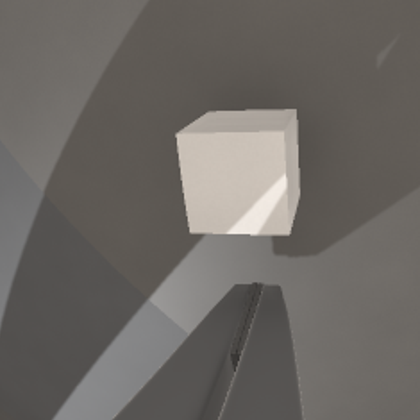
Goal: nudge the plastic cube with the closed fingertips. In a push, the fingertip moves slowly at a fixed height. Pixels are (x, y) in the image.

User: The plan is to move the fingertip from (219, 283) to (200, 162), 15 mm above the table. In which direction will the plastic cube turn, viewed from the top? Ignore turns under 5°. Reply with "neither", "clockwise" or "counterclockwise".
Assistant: clockwise
